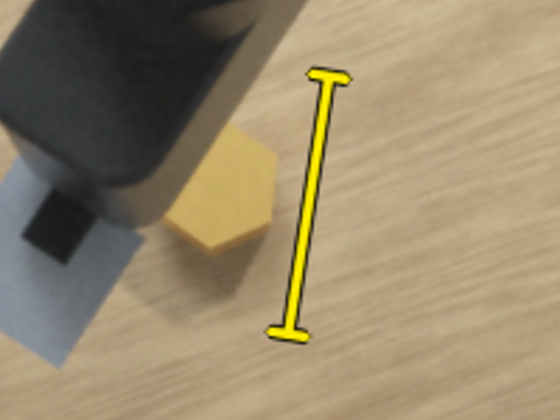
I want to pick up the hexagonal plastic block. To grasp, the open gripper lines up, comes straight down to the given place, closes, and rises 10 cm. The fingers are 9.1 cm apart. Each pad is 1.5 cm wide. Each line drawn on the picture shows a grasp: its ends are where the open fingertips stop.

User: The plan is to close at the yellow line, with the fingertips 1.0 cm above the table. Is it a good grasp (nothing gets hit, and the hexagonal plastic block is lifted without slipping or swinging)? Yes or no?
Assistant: No
